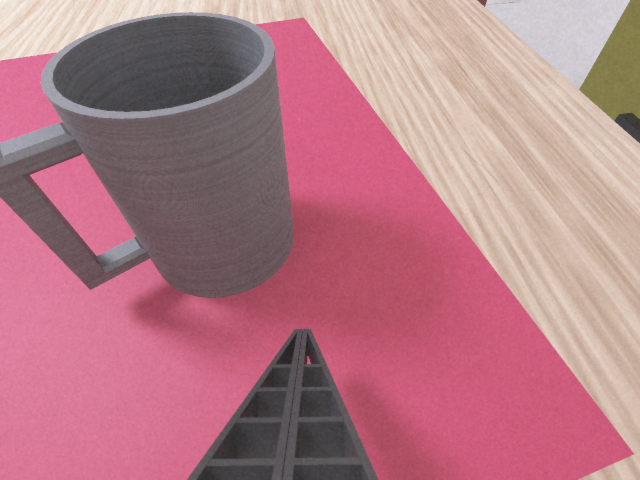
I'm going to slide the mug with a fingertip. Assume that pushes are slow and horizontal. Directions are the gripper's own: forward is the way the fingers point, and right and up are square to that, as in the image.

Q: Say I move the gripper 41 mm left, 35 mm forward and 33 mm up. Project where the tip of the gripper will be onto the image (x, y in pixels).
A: (218, 244)

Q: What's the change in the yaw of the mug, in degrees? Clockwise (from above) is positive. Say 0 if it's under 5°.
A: 0

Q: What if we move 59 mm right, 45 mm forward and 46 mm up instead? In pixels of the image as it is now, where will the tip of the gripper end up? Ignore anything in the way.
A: (426, 212)

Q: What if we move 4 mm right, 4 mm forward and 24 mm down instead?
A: (313, 390)

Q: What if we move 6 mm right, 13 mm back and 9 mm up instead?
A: (318, 331)
